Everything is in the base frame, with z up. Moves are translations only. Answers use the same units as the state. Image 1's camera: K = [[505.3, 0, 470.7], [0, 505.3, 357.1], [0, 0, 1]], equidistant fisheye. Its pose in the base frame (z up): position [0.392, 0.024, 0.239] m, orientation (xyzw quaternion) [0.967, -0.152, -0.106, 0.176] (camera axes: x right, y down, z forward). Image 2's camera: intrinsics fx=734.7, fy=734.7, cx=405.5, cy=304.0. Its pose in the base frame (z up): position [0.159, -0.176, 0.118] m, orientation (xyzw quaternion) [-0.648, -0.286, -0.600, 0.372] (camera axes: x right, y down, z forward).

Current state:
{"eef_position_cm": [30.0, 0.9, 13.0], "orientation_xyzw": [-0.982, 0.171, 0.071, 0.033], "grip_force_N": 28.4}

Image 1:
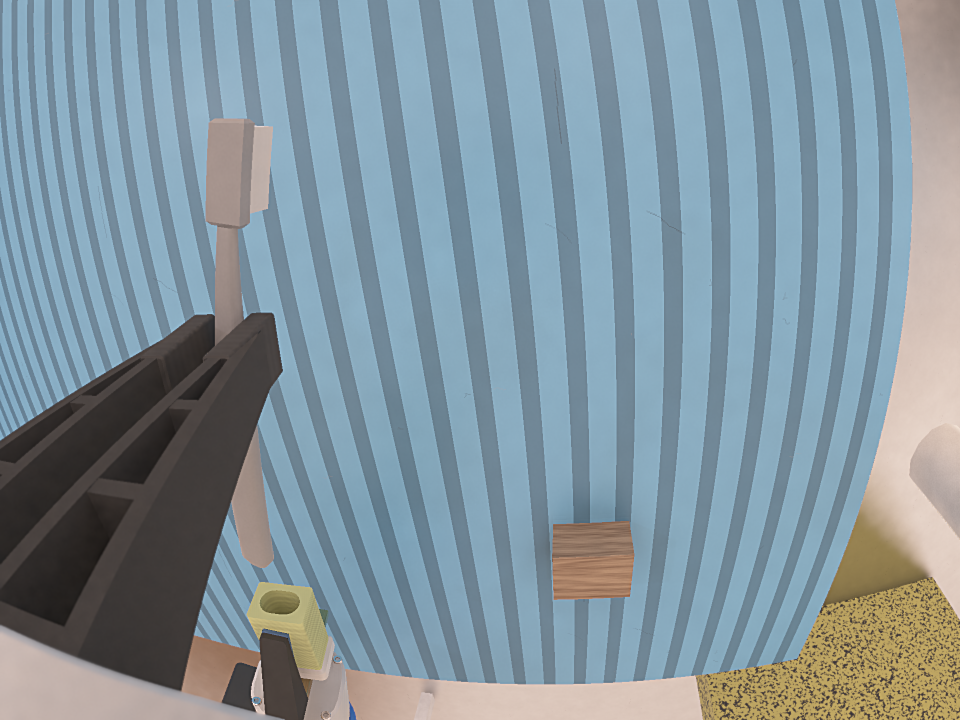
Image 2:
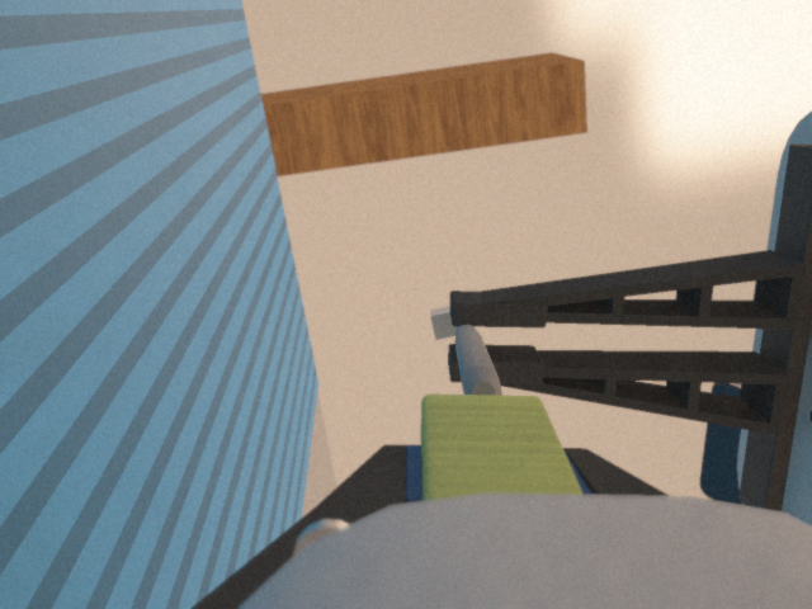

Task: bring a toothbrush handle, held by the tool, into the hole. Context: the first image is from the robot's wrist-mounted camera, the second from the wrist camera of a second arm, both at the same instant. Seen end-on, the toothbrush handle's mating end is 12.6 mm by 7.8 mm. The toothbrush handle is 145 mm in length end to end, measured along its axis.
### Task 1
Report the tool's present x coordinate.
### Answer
30.0 cm
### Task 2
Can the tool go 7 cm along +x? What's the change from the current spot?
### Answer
[7.0, 0.0, 0.0]
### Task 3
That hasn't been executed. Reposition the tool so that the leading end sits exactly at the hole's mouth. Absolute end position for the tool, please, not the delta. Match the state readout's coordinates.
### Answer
[29.0, -1.7, 12.5]
